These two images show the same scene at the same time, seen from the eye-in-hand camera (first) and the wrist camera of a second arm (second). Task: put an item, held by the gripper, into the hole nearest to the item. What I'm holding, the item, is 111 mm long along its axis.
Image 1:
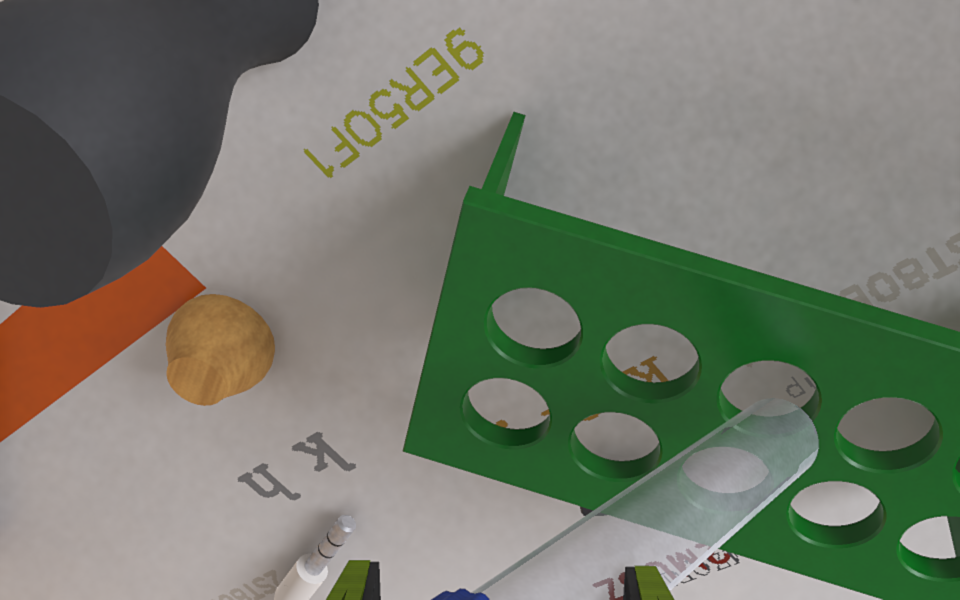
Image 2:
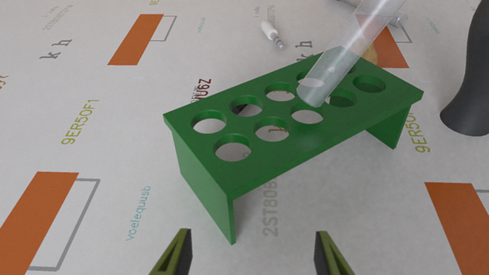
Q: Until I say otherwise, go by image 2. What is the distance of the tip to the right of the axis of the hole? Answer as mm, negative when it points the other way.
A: -1
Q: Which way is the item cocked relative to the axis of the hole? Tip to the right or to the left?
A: left
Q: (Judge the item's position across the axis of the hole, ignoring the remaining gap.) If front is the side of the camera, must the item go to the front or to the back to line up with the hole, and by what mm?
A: To the back, 2 mm.
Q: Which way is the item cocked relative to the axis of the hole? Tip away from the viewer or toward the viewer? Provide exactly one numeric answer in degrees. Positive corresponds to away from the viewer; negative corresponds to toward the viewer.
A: -14
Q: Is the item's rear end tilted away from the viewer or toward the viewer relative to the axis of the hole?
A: away
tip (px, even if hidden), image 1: [779, 436]
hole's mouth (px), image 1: [768, 400]
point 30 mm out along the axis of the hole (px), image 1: [772, 507]
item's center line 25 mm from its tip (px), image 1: [726, 477]
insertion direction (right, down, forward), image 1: [0.20, -0.57, 0.80]
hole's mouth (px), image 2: [307, 111]
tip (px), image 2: [307, 98]
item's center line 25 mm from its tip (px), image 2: [336, 61]
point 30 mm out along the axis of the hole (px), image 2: [313, 65]
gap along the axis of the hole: 10 mm
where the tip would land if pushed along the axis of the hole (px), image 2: [305, 113]
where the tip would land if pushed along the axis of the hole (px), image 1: [778, 401]
